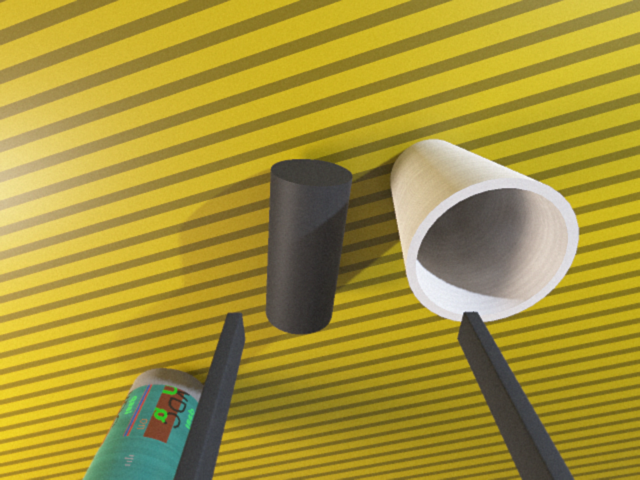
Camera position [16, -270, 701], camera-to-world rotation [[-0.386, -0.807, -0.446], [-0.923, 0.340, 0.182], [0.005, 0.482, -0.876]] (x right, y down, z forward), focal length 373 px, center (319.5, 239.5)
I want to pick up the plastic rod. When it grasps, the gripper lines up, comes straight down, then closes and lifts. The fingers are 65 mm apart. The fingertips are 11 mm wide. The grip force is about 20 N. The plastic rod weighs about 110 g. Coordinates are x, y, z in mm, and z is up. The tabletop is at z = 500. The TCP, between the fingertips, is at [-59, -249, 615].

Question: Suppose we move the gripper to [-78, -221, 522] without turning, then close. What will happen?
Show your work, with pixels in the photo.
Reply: Open fingertips: [244, 250] and [361, 250]
Their height above the table: 22 mm
Way in: clear.
The fingers overlap it by 19 mm from their tips.
Width at the pads: 41 mm
Once gripped, the pads press on it about 5° from head-on.
Weight: about 110 g
Center of mass: [304, 248], 1 mm horizontally from the middle of where it's gripped
The pads can hold that.
Answer: It's held firmly, and lifts cleanly.

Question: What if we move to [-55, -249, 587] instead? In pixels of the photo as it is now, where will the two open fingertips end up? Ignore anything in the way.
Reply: [251, 265] and [430, 265]

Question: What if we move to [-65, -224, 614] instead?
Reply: [185, 357] and [385, 356]

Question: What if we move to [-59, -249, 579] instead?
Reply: [260, 261] and [428, 261]

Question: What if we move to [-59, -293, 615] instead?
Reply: [383, 277] and [613, 276]

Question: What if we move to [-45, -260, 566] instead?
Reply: [273, 206] and [437, 205]

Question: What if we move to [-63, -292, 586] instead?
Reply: [370, 242] and [553, 241]

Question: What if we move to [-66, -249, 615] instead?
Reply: [255, 341] and [464, 340]

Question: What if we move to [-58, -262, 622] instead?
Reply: [278, 327] and [512, 326]
